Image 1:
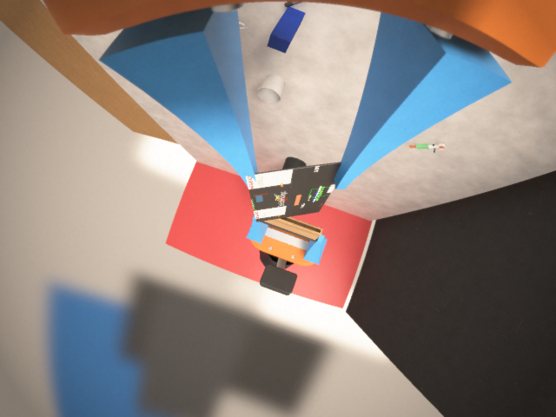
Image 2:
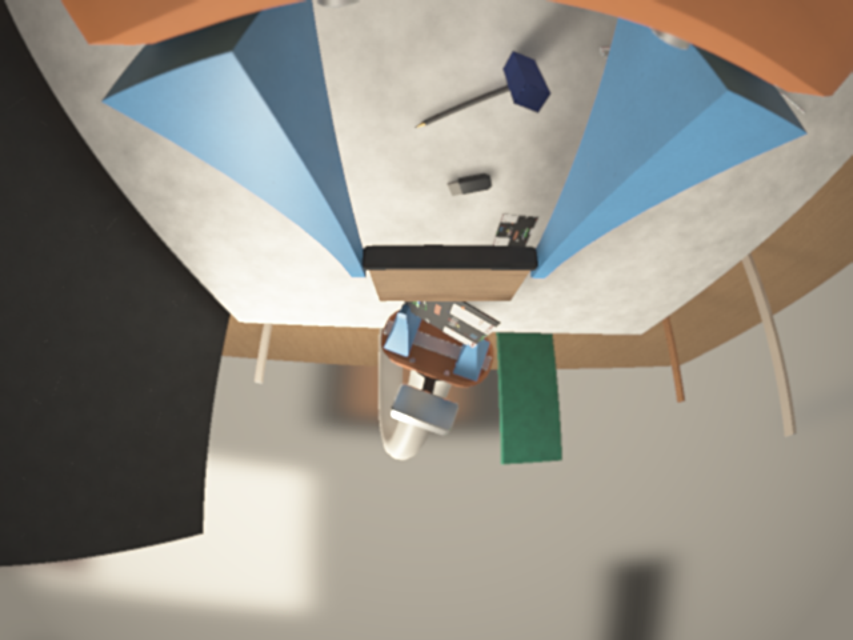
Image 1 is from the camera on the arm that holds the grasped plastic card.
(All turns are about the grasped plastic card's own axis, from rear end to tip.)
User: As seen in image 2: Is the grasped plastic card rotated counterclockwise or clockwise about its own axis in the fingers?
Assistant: Clockwise

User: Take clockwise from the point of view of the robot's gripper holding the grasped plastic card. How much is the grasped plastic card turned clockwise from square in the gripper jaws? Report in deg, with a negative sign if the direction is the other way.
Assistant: -10.0

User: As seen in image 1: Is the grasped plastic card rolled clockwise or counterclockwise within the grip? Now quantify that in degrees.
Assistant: Counterclockwise, 10.0 degrees
